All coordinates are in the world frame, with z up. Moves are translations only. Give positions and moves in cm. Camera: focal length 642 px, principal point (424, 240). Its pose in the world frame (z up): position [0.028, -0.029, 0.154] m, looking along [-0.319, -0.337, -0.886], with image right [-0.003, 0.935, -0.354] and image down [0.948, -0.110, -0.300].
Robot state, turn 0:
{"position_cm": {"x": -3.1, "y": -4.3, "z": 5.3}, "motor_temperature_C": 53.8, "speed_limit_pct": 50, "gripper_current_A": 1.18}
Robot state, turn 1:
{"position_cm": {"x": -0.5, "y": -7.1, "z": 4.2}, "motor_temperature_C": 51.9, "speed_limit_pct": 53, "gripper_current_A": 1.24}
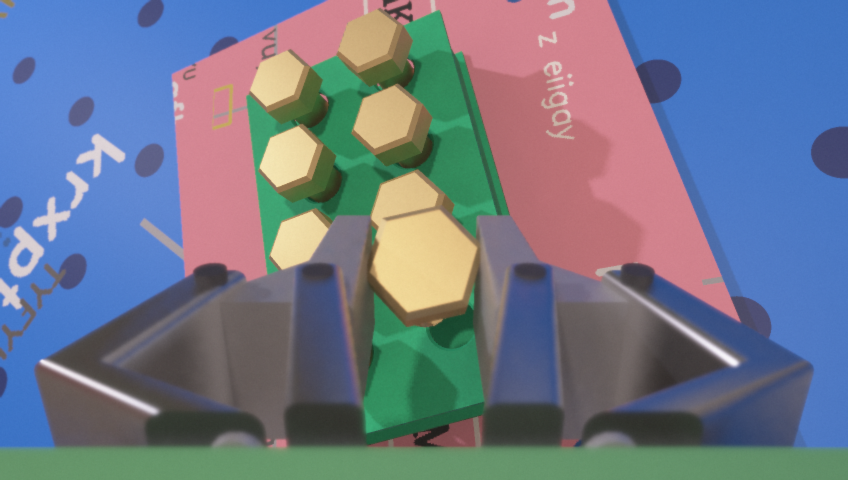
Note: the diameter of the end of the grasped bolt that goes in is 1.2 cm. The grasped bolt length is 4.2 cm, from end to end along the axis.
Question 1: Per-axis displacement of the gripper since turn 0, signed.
{"x": 2.6, "y": -2.8, "z": -1.1}
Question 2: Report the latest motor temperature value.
51.9 C
